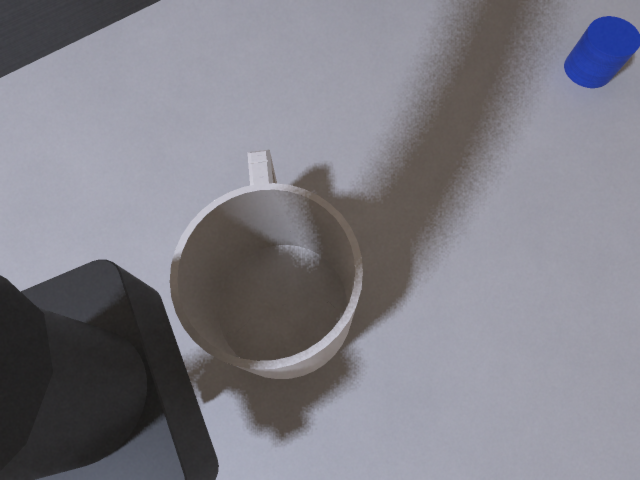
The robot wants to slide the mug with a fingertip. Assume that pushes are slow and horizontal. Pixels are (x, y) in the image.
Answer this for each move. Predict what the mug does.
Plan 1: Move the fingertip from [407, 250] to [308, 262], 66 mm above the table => It slides along with almost no turn.
